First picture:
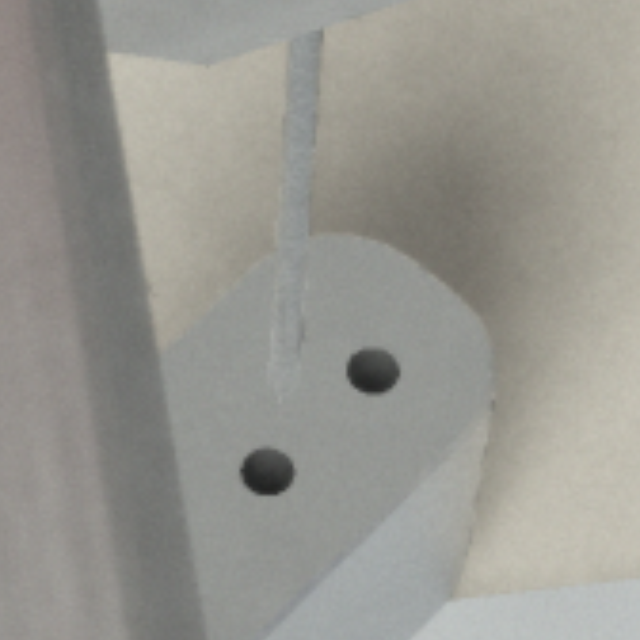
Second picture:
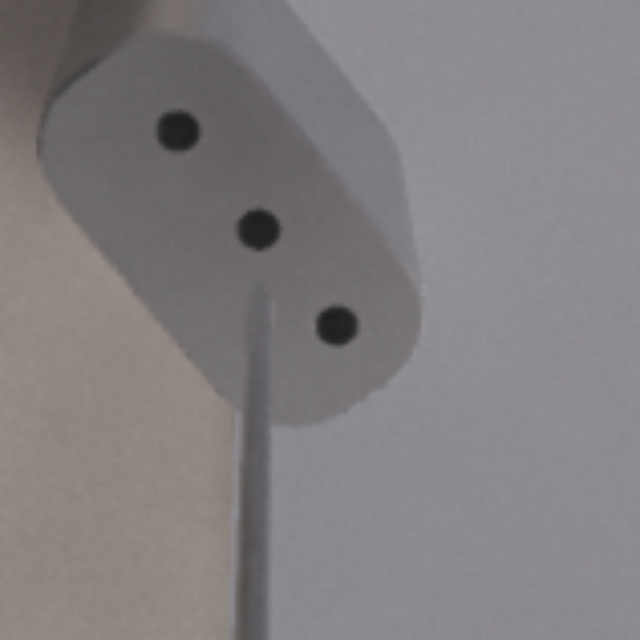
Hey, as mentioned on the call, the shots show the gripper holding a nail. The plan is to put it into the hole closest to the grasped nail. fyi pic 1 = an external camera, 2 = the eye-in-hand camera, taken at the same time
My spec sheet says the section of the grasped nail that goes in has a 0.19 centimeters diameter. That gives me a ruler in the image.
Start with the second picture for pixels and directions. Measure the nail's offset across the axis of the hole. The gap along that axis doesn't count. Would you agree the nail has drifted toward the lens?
Yes
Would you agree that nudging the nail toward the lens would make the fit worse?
Yes
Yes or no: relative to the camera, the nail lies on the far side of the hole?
No
